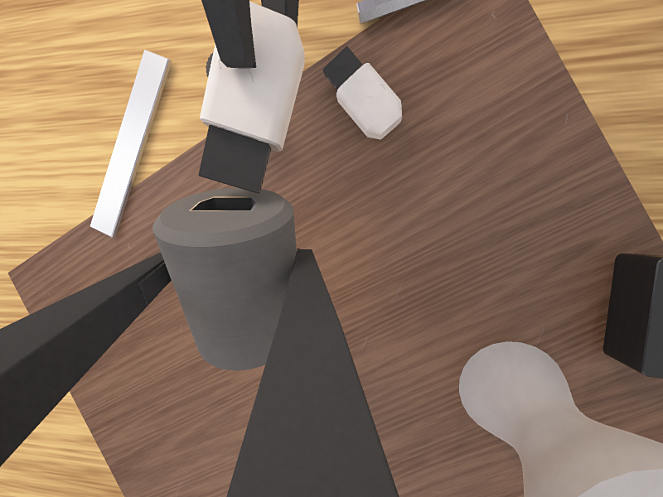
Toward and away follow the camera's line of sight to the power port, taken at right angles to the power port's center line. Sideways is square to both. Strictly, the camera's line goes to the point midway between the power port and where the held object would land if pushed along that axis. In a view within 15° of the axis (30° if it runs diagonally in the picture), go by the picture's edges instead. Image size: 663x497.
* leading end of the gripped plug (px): (232, 185)
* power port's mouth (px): (227, 203)
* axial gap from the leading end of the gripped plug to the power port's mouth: 4.7 mm
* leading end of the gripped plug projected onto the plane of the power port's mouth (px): (235, 200)
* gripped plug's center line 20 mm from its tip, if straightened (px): (218, 110)
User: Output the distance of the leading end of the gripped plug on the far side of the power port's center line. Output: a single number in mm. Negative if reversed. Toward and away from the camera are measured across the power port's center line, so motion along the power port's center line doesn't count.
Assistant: 2.0
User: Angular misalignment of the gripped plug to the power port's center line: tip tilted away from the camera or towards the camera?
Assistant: towards
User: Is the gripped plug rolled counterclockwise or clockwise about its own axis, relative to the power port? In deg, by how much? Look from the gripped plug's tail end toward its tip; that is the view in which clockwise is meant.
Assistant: counterclockwise, 3 deg
